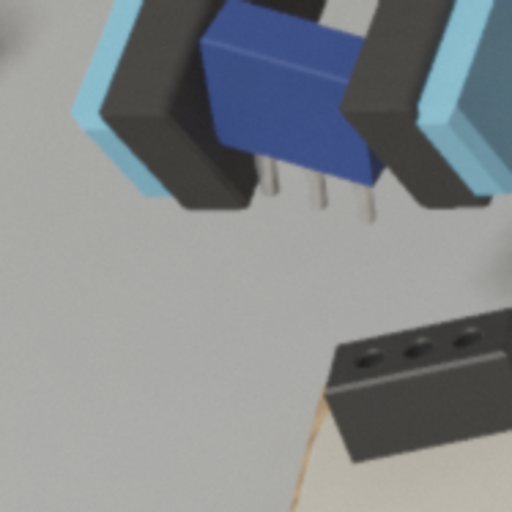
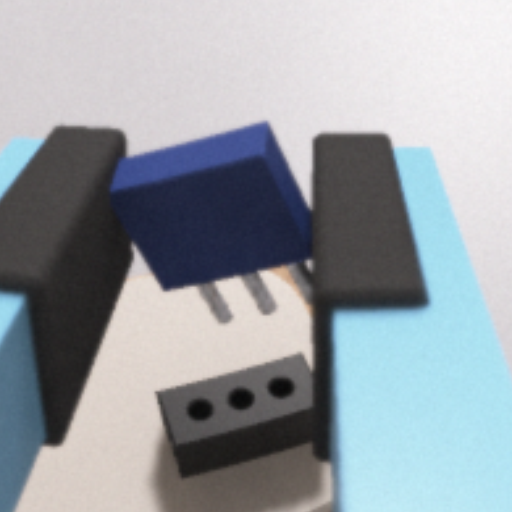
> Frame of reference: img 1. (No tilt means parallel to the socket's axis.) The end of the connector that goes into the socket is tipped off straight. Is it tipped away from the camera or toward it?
away

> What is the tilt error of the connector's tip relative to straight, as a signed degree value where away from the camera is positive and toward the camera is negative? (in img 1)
+20°

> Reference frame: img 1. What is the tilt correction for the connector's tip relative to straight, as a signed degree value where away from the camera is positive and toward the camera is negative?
-20°

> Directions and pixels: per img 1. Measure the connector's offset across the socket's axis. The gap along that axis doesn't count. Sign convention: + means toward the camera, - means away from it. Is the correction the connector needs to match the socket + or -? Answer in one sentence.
The correction is +.

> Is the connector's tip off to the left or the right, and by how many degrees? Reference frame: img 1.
The left, 10°

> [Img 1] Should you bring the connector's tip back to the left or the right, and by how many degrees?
The right, 10°

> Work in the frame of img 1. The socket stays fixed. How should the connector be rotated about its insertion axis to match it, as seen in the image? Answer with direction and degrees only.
counterclockwise 21 degrees

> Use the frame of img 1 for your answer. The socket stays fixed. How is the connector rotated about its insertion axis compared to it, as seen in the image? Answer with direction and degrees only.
clockwise 21 degrees

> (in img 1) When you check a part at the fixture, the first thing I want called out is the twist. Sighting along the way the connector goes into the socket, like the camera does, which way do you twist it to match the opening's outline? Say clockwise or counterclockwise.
counterclockwise

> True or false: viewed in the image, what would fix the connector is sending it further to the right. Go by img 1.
True

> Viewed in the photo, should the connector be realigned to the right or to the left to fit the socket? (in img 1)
Right

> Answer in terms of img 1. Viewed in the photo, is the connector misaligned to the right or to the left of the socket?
Left
